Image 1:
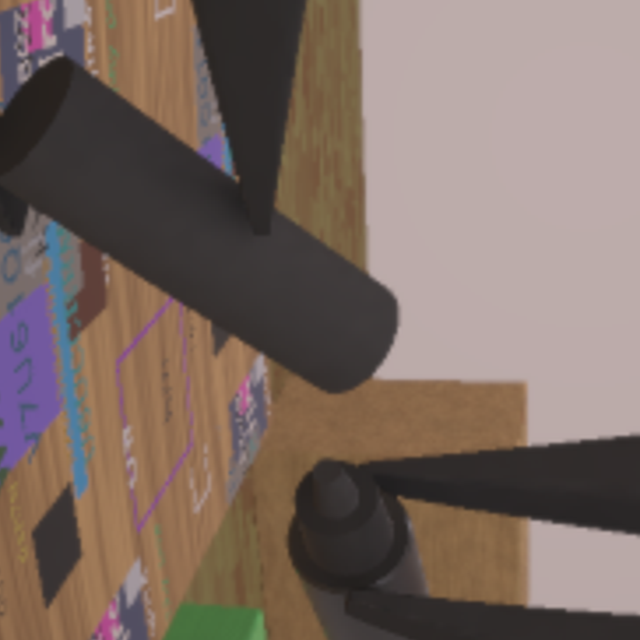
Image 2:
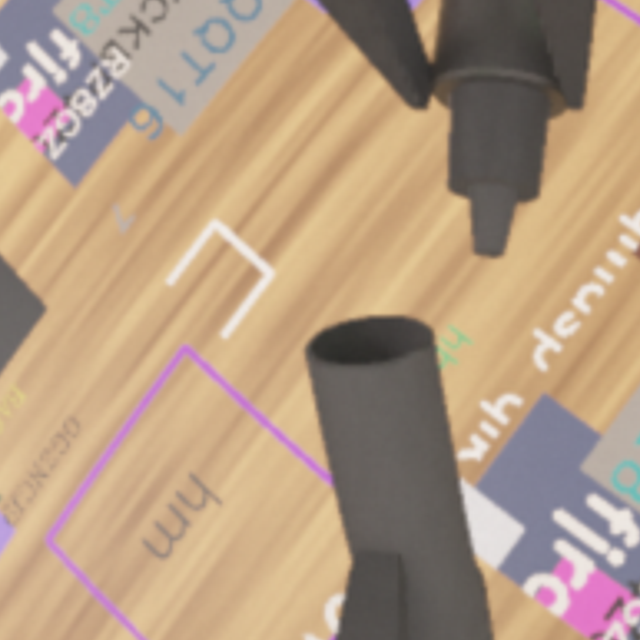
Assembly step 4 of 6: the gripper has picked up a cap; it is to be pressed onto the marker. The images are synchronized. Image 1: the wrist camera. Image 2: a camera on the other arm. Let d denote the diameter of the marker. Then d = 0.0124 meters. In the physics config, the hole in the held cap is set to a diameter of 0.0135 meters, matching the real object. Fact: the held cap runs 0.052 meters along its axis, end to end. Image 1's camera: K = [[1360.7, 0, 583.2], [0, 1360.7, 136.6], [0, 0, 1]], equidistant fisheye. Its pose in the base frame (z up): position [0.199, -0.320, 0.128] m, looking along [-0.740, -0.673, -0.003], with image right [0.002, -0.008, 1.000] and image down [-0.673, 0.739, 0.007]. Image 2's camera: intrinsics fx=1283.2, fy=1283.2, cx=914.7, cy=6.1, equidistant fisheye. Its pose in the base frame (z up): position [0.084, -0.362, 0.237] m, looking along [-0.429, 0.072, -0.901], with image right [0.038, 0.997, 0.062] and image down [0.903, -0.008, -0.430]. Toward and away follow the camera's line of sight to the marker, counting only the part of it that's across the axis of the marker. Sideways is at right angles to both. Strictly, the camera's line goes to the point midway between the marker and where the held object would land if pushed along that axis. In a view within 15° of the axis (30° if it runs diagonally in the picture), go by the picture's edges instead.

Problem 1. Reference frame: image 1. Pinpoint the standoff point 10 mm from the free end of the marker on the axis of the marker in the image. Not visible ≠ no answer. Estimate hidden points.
(313, 431)
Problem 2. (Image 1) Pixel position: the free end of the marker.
(326, 470)
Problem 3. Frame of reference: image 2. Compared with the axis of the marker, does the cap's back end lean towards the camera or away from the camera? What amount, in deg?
Away, 33°
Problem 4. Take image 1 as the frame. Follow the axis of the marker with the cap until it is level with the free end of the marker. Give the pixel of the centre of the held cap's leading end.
(367, 387)
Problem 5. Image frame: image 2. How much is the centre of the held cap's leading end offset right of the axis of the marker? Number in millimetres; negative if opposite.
-13.2
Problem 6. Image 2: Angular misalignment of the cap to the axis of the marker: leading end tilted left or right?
Left
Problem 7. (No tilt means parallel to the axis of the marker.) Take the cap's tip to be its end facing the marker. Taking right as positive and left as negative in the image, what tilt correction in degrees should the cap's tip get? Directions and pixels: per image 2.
12°
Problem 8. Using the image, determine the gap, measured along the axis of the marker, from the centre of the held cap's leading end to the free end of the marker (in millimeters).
11.3 mm
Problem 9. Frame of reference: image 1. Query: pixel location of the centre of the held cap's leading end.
(355, 339)
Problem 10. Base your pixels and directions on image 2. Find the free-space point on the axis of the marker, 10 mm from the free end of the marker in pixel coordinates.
(484, 339)
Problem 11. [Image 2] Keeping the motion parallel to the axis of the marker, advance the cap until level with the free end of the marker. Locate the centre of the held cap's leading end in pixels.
(376, 242)
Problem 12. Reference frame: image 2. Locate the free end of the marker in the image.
(489, 254)
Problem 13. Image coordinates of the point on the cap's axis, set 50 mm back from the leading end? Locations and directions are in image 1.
(38, 124)
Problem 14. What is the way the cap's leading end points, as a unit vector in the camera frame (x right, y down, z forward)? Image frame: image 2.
[-0.03, -0.98, -0.17]
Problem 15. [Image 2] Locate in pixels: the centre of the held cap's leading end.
(368, 339)
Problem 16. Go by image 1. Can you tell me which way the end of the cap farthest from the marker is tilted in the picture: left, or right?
Left
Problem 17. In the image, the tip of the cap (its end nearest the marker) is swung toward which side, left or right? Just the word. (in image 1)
right
